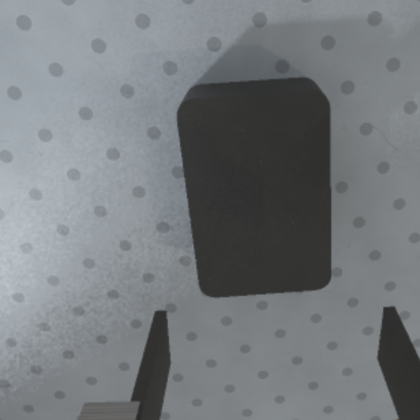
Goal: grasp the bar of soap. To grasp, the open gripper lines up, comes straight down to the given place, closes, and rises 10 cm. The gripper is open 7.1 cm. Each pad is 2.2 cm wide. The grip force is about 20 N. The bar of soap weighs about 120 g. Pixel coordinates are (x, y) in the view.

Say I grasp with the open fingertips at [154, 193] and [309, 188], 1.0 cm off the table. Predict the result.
A finger hits the bar of soap on the way in.
